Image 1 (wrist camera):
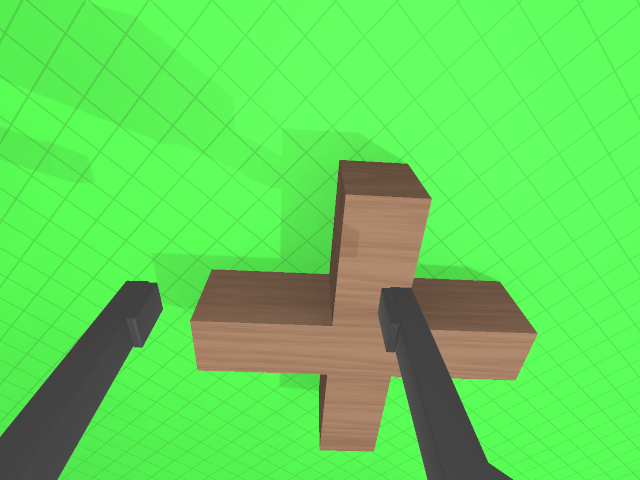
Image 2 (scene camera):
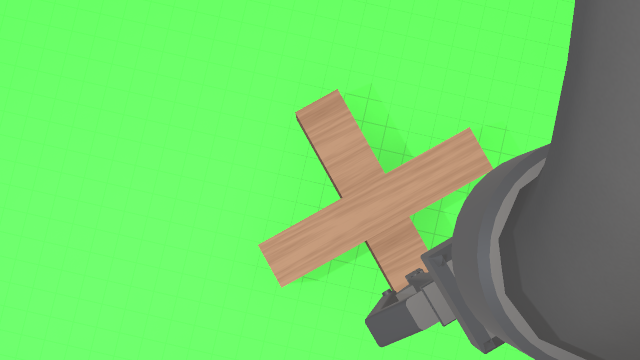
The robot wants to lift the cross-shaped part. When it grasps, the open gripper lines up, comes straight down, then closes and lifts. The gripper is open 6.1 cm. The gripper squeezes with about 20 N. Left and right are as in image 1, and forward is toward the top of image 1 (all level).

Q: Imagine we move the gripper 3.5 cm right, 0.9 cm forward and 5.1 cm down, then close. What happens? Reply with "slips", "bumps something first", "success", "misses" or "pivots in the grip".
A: success

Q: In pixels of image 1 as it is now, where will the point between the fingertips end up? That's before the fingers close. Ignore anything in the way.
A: (373, 197)
